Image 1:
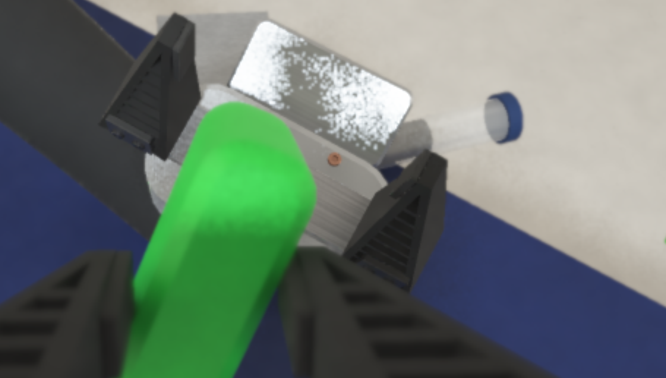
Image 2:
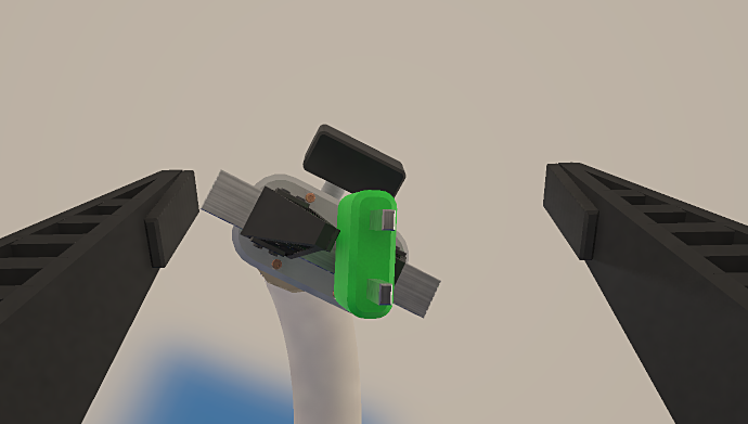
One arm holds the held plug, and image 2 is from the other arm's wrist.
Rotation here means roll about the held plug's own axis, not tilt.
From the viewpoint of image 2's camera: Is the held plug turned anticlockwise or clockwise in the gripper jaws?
anticlockwise
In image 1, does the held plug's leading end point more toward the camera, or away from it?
away
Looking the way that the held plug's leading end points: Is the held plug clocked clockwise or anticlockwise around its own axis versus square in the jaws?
clockwise
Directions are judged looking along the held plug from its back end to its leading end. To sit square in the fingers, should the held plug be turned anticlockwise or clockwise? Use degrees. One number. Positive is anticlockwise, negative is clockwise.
24
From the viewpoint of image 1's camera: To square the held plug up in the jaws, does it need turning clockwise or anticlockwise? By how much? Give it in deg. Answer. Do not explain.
anticlockwise, 24°
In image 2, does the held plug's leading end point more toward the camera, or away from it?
toward
